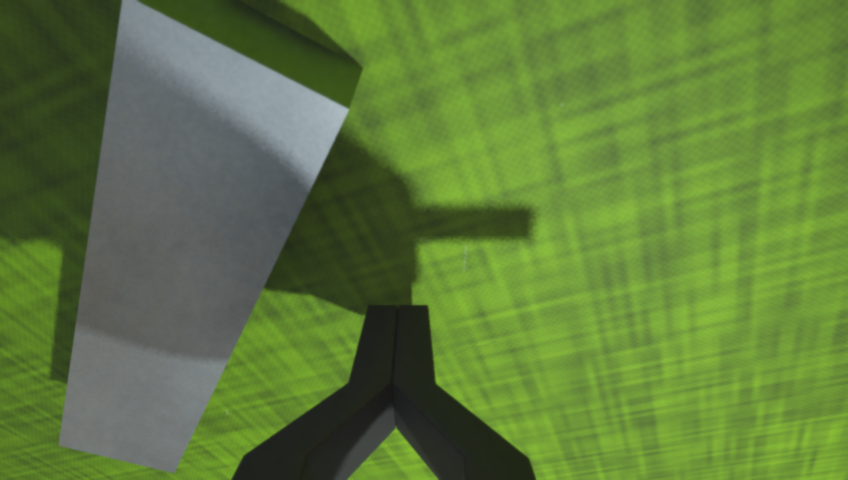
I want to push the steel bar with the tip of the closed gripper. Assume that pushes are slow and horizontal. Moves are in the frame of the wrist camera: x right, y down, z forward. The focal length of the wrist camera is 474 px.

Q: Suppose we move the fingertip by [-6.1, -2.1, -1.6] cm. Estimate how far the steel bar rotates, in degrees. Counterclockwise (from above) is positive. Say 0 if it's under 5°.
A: 26
